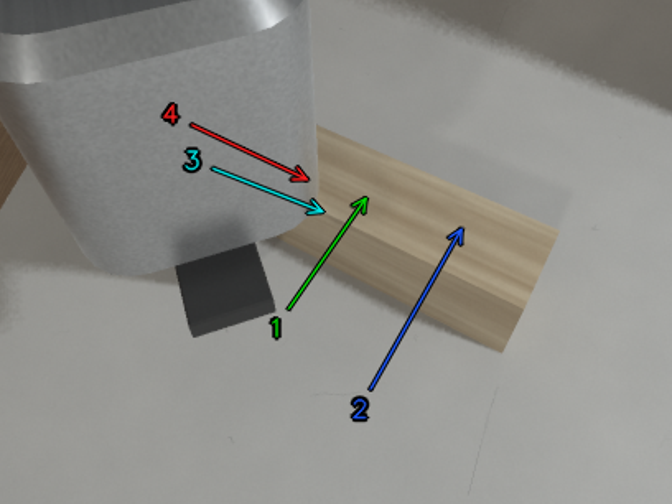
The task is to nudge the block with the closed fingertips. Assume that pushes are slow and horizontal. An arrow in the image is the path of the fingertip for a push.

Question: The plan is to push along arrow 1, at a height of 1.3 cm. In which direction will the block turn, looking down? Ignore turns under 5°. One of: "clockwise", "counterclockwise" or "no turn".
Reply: clockwise

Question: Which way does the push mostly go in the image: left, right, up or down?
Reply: up

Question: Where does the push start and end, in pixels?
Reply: From (288, 308) to (365, 198)
